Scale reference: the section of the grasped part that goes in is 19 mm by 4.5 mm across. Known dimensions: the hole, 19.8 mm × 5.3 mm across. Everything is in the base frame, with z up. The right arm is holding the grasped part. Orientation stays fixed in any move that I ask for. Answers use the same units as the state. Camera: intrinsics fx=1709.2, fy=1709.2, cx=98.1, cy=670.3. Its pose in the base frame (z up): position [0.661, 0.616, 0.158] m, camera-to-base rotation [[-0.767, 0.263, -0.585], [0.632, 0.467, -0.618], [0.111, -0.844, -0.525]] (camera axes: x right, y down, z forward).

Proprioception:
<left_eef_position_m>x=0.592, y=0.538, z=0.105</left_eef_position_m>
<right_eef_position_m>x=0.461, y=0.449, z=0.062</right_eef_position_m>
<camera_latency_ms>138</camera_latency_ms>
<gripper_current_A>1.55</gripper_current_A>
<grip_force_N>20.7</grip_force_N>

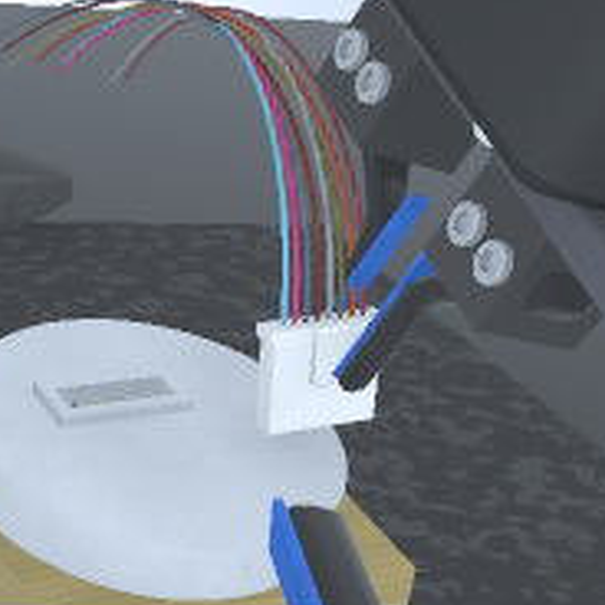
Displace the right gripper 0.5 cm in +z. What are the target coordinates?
x=0.461, y=0.449, z=0.067

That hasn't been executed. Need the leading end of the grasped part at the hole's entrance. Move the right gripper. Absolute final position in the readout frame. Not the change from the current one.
x=0.485, y=0.427, z=0.063
